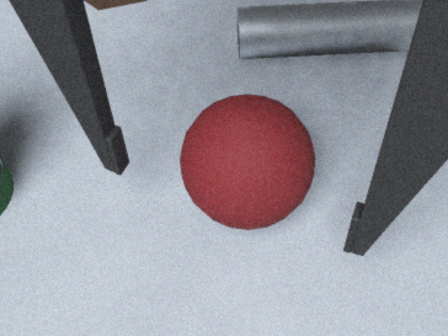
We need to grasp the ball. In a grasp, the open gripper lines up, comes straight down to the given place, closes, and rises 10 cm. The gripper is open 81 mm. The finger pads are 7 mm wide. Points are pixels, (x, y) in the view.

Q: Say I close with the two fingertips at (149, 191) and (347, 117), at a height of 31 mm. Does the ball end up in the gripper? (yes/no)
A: yes
